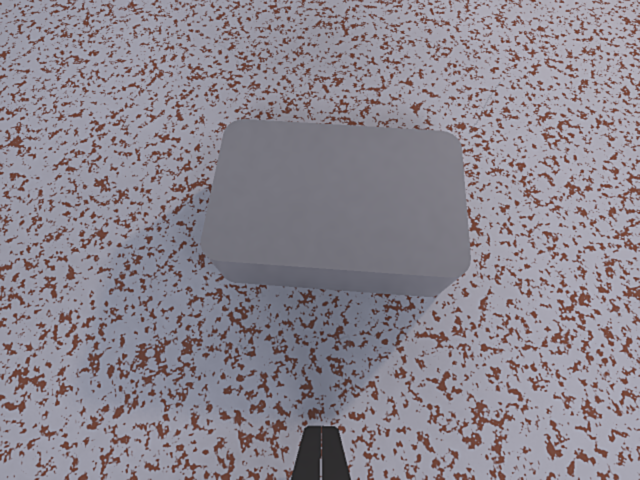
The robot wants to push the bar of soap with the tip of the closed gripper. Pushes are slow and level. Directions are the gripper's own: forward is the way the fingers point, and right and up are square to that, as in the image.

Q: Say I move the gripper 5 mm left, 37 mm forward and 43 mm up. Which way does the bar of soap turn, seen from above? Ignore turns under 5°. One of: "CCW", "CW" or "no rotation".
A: CW

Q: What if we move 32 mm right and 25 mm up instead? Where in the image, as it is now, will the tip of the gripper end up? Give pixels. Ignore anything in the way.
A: (448, 361)
